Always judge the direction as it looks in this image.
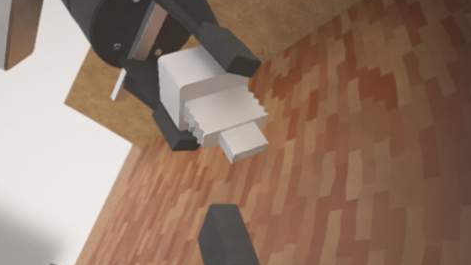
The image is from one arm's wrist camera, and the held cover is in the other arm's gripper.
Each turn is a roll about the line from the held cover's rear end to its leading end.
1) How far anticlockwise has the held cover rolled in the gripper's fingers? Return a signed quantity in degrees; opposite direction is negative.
28
